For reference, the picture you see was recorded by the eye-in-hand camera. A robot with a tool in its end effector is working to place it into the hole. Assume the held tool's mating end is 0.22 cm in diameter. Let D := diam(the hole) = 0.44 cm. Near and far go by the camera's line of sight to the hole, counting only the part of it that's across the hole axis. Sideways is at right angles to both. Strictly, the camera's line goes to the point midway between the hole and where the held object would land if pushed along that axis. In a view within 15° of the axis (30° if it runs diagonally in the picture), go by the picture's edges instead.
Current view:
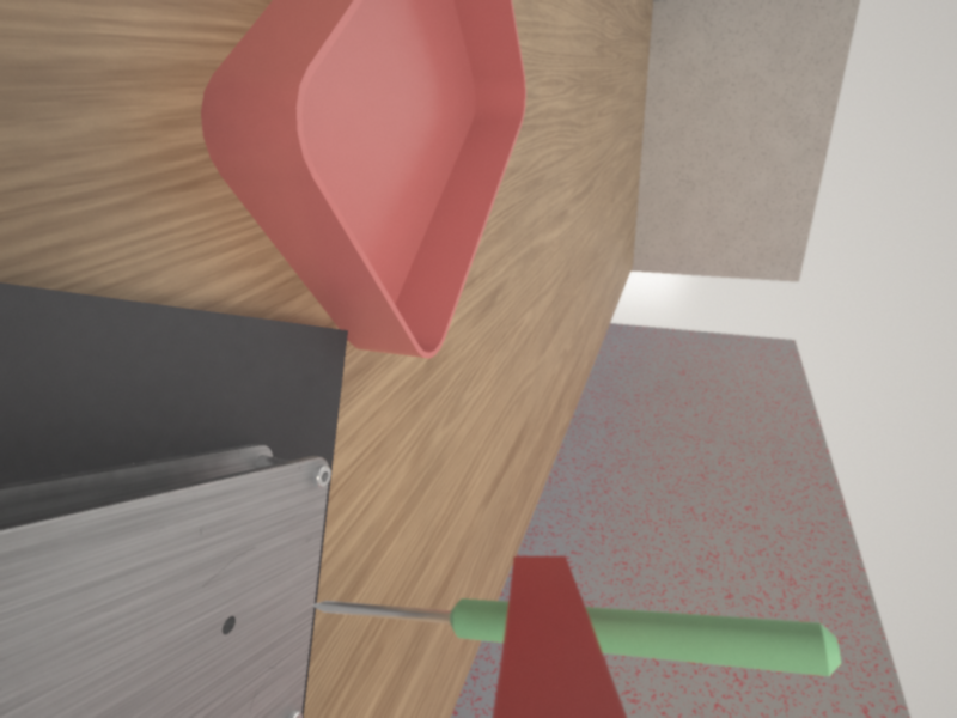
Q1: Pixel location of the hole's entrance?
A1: x=228, y=625
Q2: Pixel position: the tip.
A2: x=313, y=605
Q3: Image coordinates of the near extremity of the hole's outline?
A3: x=223, y=623
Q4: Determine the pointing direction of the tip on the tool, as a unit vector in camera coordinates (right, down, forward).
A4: [-0.90, 0.12, 0.42]
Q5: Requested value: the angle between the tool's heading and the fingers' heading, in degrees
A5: 73 degrees
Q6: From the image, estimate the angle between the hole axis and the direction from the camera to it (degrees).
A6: 54 degrees
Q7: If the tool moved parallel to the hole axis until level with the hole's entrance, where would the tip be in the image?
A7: x=176, y=561
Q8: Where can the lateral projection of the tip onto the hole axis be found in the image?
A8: x=351, y=668
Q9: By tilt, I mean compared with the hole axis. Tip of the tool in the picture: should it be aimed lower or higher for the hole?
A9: higher
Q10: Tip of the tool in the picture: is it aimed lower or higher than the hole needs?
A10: lower
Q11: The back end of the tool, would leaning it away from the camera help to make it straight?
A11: Yes
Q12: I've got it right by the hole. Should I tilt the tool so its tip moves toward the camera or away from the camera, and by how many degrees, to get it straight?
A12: Tip toward the camera, 12°
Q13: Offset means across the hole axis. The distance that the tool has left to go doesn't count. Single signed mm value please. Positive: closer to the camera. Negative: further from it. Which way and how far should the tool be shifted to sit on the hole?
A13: -27.2
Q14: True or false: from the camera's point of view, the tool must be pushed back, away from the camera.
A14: True
